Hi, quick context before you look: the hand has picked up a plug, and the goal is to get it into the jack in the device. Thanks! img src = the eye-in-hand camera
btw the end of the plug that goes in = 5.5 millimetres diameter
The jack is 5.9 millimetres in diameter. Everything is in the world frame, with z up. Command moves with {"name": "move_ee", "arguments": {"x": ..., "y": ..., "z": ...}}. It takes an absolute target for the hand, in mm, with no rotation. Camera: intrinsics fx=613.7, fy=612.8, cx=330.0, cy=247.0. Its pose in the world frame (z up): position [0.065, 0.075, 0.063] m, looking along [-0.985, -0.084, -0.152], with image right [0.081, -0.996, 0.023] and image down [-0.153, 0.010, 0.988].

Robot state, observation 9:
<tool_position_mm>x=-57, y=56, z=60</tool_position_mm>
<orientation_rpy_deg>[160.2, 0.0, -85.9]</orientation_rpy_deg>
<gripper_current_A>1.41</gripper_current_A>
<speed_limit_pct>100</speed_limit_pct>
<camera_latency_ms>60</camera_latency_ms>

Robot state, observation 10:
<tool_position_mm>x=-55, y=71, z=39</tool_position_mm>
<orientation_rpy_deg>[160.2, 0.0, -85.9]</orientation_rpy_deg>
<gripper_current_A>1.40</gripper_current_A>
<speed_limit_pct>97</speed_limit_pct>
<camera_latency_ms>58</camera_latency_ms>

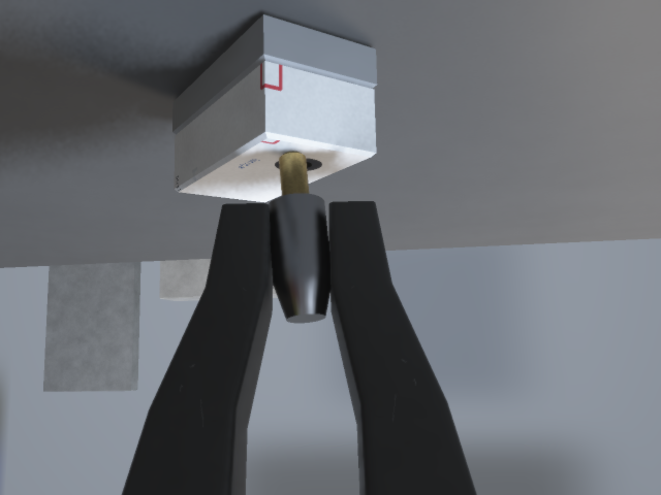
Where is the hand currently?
x=-55, y=71, z=39
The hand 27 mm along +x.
{"name": "move_ee", "arguments": {"x": -28, "y": 71, "z": 39}}
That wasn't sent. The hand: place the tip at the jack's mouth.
{"name": "move_ee", "arguments": {"x": -63, "y": 69, "z": 38}}
